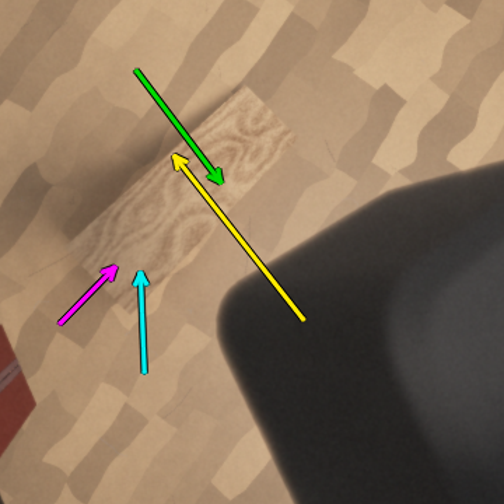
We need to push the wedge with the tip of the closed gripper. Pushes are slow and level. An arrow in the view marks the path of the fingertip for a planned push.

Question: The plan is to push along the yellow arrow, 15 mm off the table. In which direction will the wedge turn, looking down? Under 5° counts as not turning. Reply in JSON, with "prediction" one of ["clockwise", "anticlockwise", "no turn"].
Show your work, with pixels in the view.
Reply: The push goes from [303, 319] to [174, 156].
In the view, it goes mostly up.
The center of mass is at [167, 213].
The push's line passes right of the center of mass.
Pushing up, right of the center of mass, turns it counterclockwise.
Answer: {"prediction": "anticlockwise"}
